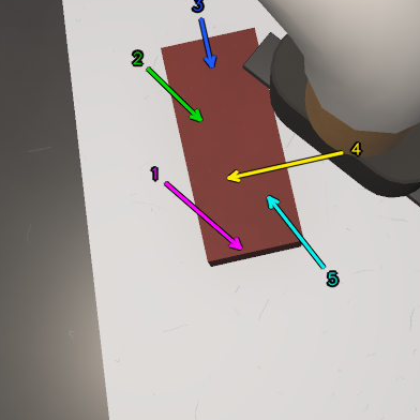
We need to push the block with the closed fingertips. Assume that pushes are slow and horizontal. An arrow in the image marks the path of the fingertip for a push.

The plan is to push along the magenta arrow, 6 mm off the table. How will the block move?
It slides, and turns counterclockwise by about 20° (seen from above).
